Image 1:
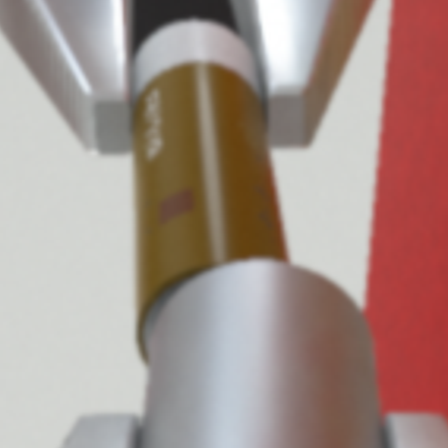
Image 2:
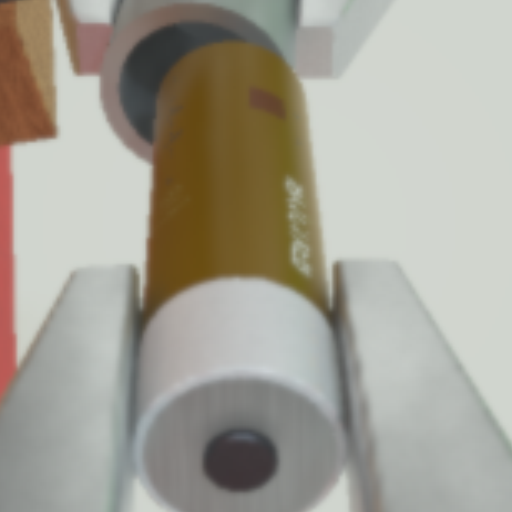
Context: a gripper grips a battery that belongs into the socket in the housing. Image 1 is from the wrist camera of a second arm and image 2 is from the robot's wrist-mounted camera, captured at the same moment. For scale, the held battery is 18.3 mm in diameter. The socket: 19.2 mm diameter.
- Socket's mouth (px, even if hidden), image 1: [261, 355]
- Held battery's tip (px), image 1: [218, 335]
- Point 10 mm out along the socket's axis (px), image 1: [261, 302]
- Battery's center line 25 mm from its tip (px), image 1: [207, 219]
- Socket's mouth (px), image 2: [195, 92]
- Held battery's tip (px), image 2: [231, 108]
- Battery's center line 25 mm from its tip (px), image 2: [234, 214]
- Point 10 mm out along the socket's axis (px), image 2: [188, 129]
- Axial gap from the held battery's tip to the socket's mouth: 0.38 cm
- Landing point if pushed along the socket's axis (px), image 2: [233, 94]
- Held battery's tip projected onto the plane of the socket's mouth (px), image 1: [218, 356]
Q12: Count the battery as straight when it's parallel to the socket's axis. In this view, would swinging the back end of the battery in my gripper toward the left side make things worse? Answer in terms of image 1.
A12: Yes
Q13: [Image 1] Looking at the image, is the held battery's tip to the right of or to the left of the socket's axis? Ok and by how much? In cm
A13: 0.47 cm left
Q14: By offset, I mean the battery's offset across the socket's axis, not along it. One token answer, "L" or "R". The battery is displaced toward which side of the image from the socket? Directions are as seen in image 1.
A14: L
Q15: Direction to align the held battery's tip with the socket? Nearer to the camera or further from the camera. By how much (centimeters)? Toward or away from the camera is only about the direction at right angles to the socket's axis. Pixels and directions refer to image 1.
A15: 0.03 cm nearer
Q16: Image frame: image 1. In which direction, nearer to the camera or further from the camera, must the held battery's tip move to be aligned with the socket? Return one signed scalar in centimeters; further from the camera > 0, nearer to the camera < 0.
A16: -0.03
